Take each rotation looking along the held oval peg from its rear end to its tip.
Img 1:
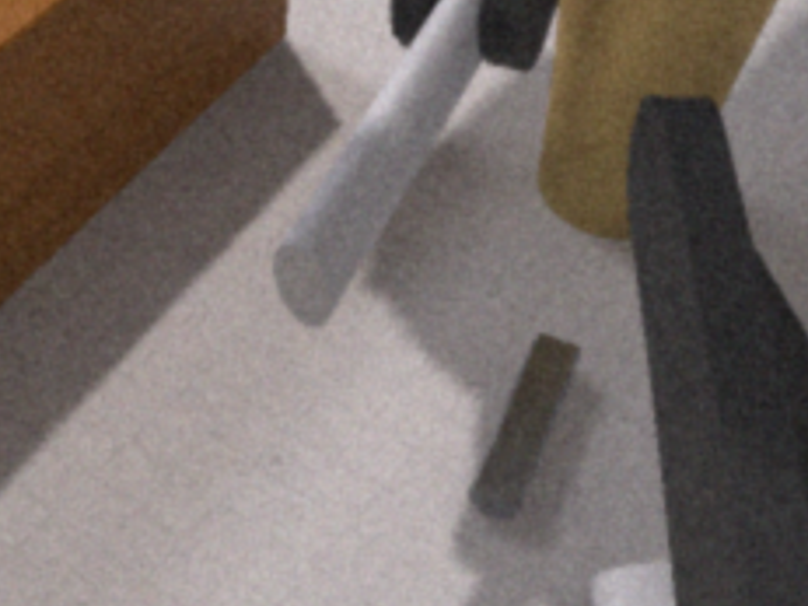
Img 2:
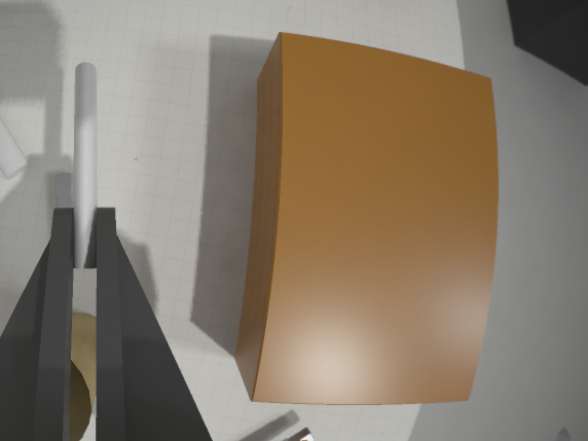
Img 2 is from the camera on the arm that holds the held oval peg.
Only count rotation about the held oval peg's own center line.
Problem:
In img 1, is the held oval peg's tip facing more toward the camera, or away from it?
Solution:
toward
